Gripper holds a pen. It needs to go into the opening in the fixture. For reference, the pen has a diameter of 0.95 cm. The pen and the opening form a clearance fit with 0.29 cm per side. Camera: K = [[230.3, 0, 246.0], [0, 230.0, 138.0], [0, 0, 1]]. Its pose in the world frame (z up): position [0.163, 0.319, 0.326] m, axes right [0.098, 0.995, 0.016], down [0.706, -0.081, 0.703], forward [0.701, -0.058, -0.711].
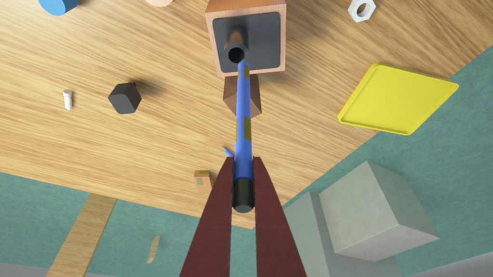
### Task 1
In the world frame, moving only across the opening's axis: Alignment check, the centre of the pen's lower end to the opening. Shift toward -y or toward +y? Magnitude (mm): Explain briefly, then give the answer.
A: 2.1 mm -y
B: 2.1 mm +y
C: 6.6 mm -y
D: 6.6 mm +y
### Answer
Move to the right ≈ -6.6 mm, along [0.13, 0.99, 0.00]
Move away from the viewer ≈ 0.2 mm, along [0.99, -0.13, 0.00]
y: -6.6 × 0.99 + 0.2 × -0.13 = -6.6 mm
=> C

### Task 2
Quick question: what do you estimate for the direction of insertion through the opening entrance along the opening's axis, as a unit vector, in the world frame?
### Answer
[0.00, 0.00, -1.00]

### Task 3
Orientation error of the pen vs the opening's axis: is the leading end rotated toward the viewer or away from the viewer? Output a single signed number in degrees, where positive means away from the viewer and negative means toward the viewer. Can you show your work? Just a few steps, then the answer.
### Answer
If it were straight, the pen would be seen about 26° from end-on
It's seen about 26° from end-on
Its rear end leans 26 - 26 = 0°
=> 0

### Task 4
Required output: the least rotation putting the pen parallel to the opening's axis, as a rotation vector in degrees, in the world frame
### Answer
[-1, -1, 0]

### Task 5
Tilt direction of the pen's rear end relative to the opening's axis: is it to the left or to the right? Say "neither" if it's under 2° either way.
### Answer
neither

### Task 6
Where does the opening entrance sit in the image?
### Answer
(236, 55)

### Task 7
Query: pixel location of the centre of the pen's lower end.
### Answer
(243, 59)

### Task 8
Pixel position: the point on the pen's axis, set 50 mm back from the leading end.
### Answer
(243, 90)

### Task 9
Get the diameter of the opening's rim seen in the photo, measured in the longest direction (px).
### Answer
17 px

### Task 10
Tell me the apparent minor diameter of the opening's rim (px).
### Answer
16 px

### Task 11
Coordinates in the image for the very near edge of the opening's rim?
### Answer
(236, 47)

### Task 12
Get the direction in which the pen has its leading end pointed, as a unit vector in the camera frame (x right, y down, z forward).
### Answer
[-0.01, -0.71, 0.70]

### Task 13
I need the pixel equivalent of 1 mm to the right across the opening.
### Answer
1.1

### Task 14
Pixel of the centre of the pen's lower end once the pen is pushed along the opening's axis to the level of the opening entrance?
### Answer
(243, 55)

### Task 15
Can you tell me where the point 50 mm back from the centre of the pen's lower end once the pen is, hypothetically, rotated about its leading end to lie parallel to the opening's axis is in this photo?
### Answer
(244, 90)

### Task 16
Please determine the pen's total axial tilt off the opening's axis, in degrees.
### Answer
1°
